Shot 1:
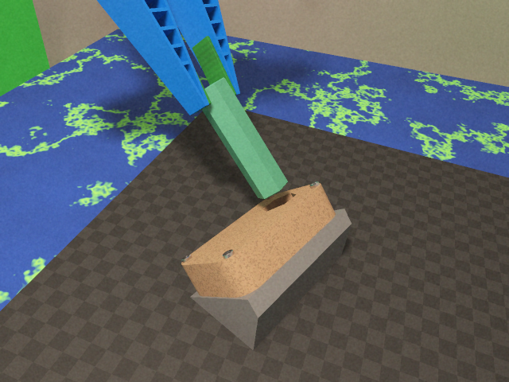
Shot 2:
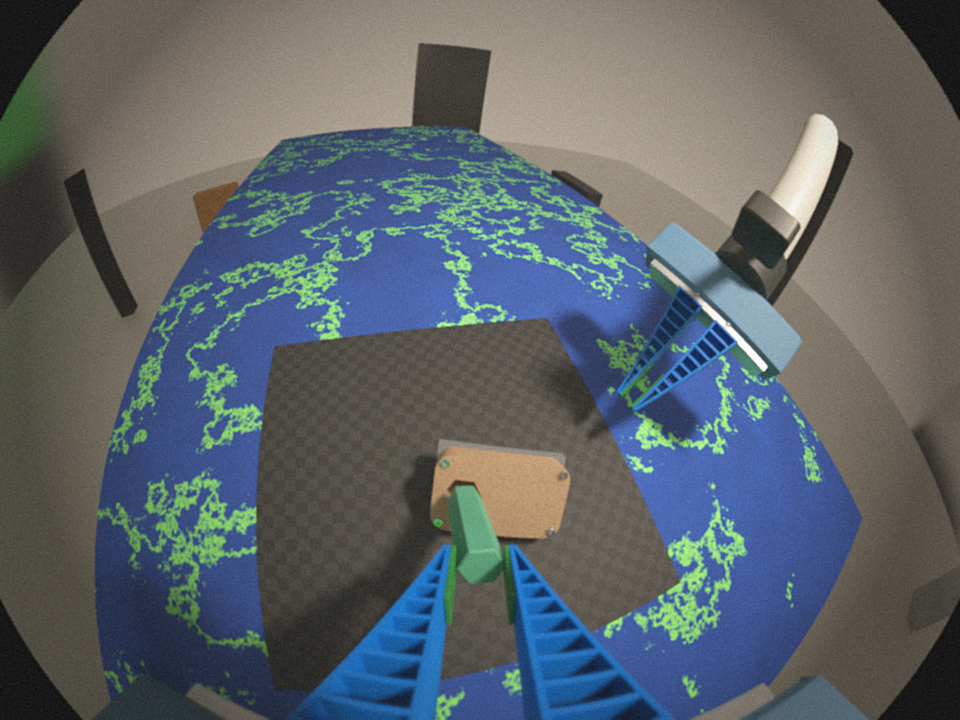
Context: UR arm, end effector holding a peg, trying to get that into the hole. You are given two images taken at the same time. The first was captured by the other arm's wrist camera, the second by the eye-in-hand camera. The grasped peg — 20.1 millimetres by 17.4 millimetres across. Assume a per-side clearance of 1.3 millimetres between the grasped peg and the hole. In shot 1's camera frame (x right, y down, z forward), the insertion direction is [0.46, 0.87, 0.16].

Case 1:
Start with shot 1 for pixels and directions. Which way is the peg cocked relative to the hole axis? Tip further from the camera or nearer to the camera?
Further
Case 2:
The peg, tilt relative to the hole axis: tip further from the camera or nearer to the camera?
Further
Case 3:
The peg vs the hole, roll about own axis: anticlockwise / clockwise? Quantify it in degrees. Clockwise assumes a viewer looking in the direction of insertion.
Anticlockwise, 8°
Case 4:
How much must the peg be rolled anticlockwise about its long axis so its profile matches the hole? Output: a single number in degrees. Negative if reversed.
-8
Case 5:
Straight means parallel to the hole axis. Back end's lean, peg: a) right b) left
b
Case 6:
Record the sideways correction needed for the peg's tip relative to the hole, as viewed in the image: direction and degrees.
Left, 4°
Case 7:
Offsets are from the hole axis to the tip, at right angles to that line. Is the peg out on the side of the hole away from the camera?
No
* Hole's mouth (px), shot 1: (278, 202)
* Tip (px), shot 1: (273, 190)
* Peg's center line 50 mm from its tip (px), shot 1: (226, 116)
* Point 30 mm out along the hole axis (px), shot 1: (255, 156)
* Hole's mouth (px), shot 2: (462, 495)
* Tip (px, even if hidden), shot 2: (464, 499)
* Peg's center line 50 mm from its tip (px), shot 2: (475, 544)
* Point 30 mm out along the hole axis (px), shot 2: (462, 518)
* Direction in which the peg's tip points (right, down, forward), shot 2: [-0.14, -0.02, 0.99]
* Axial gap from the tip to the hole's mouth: 7.7 mm
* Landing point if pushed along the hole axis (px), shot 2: (464, 494)
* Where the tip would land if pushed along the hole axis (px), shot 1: (279, 202)
